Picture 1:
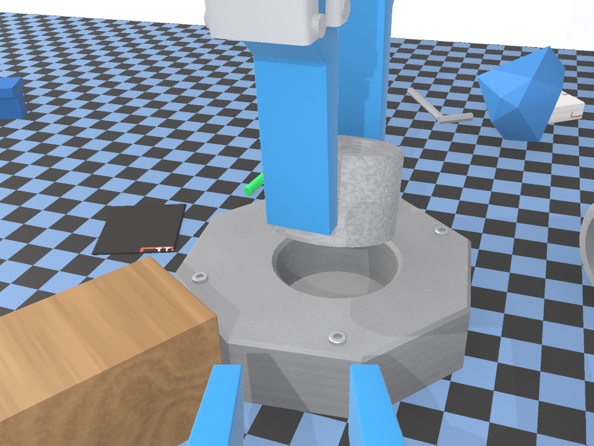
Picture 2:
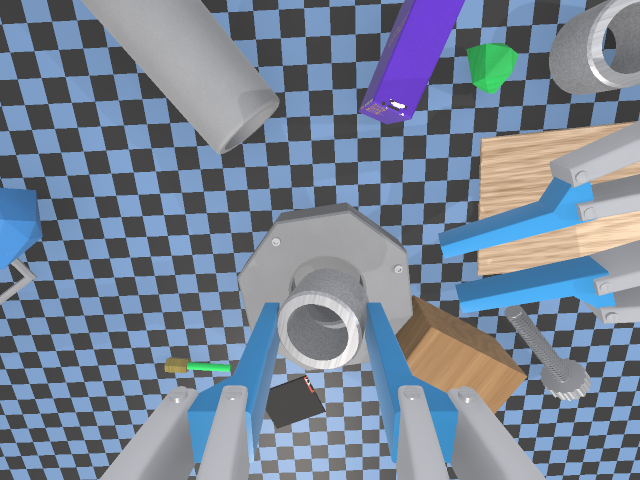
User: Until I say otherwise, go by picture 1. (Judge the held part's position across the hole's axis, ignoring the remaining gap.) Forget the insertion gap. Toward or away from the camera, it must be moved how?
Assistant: Away from the camera
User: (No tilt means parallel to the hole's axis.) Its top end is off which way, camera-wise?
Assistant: Away from the camera.
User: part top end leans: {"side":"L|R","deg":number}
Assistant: {"side":"R","deg":5}
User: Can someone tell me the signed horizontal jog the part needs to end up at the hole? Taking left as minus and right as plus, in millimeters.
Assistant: +1.3 mm
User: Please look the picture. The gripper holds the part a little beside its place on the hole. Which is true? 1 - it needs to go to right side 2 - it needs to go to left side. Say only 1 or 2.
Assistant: 1
